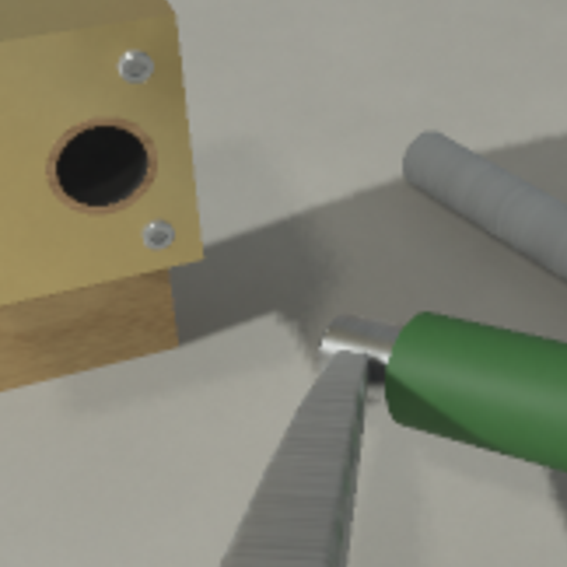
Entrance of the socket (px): (102, 166)
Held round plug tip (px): (333, 347)
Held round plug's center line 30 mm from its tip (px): (524, 395)
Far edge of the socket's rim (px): (122, 200)
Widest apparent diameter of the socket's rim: 93 px
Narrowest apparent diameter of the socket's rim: 80 px
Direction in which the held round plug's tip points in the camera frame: [-0.83, -0.13, 0.54]
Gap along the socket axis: 4 mm
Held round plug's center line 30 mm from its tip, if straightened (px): (418, 490)
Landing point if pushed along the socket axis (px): (324, 332)
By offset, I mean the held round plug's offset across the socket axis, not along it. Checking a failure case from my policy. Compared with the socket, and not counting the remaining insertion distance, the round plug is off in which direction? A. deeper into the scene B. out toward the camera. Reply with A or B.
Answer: A
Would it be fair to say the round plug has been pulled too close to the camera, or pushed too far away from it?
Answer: pushed
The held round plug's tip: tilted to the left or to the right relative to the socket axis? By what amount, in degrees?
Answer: Left, 35.6°
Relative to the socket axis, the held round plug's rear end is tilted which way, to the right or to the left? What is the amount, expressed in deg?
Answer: Right, 35.6°
